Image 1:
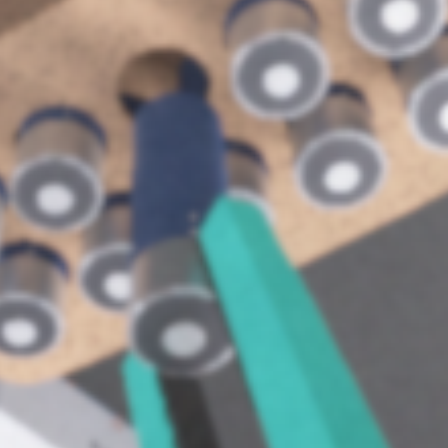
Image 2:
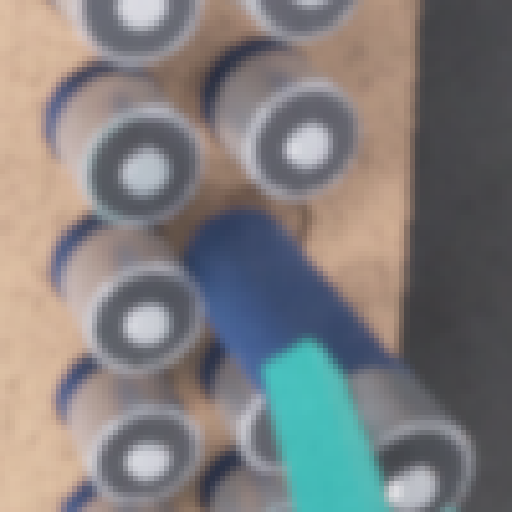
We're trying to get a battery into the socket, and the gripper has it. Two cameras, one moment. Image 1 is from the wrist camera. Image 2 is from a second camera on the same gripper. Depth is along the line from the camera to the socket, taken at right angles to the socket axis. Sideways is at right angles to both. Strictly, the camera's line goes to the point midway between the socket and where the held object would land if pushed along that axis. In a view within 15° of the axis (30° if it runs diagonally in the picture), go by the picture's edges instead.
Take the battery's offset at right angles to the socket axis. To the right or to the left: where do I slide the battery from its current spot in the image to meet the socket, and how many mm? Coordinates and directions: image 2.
To the right, 3.7 mm

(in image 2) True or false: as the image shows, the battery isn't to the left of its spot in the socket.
False

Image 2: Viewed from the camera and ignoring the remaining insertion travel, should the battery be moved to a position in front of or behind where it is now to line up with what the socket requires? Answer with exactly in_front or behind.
behind
